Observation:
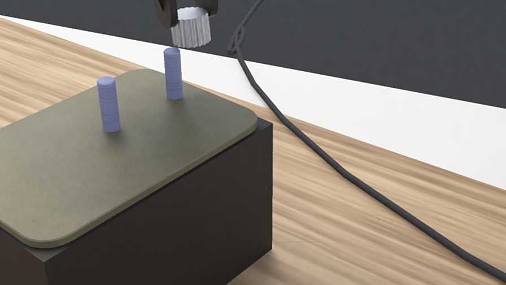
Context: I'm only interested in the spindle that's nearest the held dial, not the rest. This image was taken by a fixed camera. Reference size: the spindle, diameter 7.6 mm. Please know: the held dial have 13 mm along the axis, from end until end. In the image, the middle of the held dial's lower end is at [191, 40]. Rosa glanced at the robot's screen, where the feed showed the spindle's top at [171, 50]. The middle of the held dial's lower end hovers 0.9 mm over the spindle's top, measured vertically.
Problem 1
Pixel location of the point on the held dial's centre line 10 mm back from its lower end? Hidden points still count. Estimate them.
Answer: [189, 19]

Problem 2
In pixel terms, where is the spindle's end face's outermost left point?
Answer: [164, 50]

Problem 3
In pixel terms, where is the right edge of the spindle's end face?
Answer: [179, 49]

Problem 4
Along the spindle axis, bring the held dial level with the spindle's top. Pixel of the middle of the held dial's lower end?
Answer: [192, 42]

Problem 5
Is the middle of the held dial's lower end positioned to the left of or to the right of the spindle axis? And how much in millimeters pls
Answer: Right, 9.3 mm

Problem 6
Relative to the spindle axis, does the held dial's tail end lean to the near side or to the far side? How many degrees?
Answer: Far side, 4°

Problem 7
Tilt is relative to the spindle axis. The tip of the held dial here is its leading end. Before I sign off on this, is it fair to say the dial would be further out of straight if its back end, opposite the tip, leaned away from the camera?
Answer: Yes

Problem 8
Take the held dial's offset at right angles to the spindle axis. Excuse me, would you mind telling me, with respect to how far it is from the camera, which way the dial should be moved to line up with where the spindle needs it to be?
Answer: Nearer the camera

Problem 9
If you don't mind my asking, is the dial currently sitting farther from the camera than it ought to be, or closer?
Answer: farther
